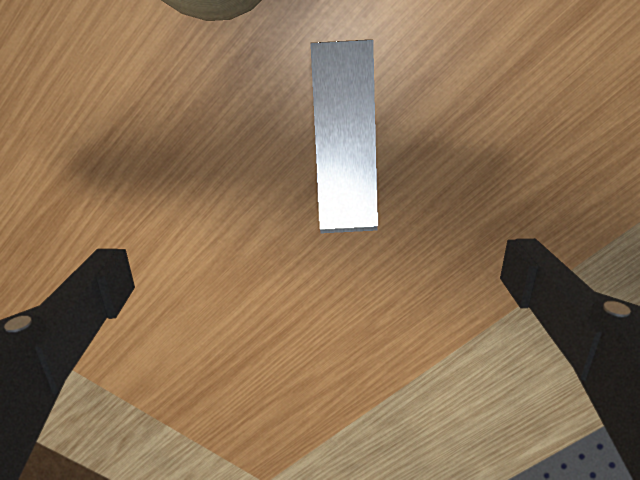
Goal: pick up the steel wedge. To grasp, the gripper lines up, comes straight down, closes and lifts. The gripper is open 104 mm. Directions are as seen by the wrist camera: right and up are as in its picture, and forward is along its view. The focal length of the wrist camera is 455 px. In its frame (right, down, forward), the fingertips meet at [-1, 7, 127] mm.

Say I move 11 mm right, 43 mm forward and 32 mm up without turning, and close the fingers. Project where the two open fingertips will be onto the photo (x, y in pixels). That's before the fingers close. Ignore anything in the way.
[209, 175] and [486, 169]

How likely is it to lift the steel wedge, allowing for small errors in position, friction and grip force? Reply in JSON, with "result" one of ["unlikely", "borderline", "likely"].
{"result": "unlikely"}

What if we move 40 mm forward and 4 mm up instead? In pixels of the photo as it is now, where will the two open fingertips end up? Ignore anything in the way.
[176, 250] and [459, 243]

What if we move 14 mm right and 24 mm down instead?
[182, 352] and [554, 343]

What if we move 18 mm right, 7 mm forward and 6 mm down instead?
[201, 286] and [554, 277]
